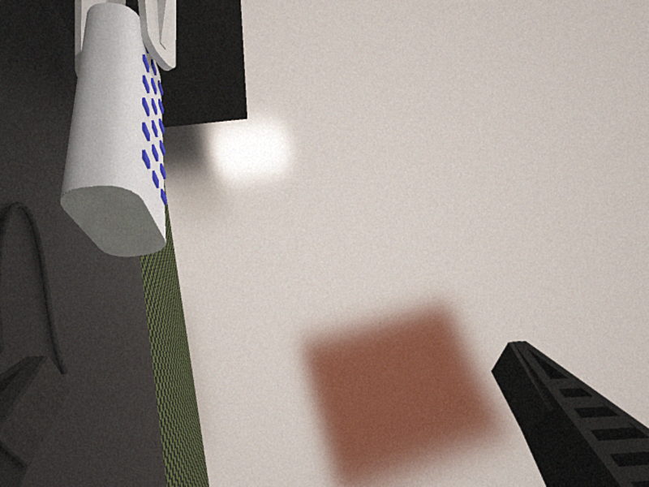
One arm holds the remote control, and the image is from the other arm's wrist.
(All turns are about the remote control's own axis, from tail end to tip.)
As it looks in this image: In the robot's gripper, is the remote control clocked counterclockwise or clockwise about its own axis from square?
clockwise
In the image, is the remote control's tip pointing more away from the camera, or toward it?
toward
